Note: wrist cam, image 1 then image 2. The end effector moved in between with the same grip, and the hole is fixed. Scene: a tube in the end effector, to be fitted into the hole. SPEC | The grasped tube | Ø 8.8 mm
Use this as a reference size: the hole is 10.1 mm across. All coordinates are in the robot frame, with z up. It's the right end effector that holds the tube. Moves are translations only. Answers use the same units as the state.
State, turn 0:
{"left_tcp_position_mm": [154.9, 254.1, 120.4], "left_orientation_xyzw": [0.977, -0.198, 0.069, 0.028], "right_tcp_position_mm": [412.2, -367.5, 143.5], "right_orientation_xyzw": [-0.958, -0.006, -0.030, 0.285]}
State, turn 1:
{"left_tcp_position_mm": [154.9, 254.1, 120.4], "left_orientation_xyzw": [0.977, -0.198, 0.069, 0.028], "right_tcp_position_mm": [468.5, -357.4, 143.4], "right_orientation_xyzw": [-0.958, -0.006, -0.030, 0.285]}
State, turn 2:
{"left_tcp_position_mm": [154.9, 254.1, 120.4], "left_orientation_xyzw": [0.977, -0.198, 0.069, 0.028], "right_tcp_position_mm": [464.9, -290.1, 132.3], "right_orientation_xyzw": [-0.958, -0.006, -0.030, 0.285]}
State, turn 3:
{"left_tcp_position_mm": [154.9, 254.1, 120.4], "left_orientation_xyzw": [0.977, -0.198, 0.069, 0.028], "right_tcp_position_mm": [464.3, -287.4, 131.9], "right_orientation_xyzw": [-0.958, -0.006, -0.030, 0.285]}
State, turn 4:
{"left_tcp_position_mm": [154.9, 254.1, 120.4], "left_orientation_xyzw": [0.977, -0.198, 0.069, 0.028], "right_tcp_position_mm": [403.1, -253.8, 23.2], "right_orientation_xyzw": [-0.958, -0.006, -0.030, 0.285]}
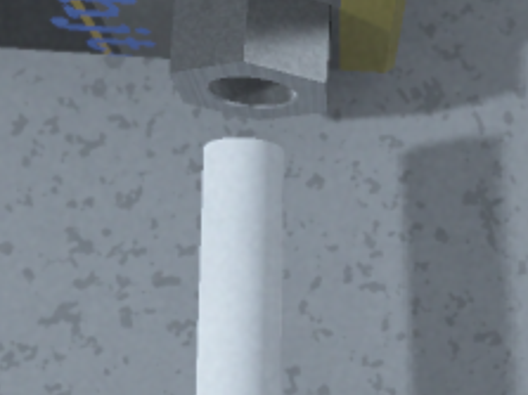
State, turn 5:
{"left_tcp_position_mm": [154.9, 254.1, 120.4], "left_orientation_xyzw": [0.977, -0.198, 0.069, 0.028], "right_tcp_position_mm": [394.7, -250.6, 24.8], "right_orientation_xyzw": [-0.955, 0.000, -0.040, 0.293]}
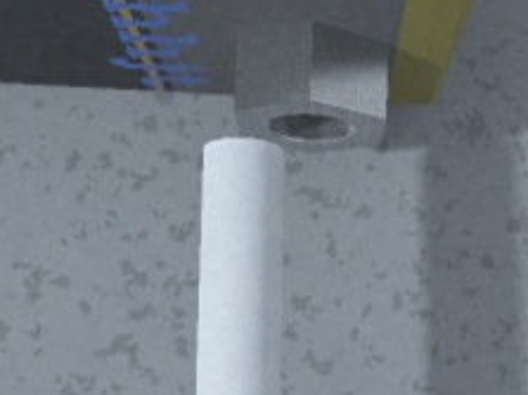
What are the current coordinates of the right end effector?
[394.7, -250.6, 24.8]
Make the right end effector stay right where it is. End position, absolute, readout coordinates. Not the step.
[394.7, -250.6, 24.8]
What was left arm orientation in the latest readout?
[0.977, -0.198, 0.069, 0.028]
